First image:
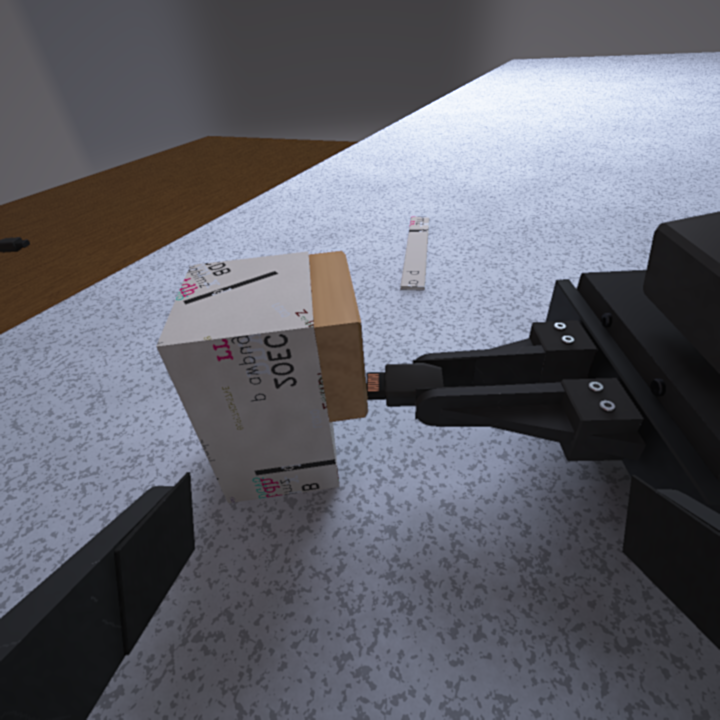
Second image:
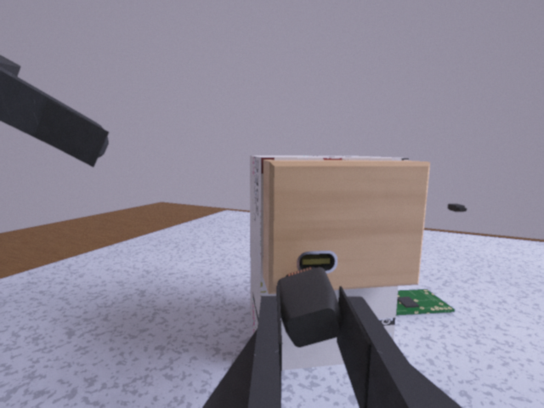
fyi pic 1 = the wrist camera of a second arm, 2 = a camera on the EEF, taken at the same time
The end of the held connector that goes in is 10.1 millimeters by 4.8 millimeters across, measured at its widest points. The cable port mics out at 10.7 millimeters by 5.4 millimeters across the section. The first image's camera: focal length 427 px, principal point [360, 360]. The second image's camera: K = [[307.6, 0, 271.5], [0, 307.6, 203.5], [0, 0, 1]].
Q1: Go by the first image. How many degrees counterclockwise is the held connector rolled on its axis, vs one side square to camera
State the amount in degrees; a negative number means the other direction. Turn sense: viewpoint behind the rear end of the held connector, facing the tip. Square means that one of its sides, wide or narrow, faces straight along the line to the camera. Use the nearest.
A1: -30
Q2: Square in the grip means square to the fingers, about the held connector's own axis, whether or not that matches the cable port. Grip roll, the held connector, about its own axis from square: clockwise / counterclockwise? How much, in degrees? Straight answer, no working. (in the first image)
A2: 17 deg counterclockwise
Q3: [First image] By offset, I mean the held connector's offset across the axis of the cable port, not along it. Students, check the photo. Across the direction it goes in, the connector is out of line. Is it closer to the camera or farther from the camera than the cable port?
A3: Closer
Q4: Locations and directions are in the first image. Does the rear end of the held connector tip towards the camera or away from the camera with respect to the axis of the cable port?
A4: towards
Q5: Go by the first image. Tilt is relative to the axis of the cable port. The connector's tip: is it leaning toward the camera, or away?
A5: away
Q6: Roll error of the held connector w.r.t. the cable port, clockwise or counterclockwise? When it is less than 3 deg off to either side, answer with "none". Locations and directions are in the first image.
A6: counterclockwise
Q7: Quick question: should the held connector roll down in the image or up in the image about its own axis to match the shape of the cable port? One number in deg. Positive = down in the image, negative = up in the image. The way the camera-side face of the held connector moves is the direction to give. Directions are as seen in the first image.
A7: -17
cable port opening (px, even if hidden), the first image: [362, 368]
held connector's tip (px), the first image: [367, 386]
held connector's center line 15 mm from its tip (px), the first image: [411, 384]
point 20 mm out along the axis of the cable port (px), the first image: [419, 361]
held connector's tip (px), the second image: [301, 277]
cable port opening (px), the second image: [317, 262]
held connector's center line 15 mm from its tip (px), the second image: [307, 303]
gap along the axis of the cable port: 1 mm
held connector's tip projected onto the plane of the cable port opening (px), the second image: [301, 276]
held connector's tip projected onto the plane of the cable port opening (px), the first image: [364, 386]
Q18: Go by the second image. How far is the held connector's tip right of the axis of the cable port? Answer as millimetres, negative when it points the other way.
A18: -5
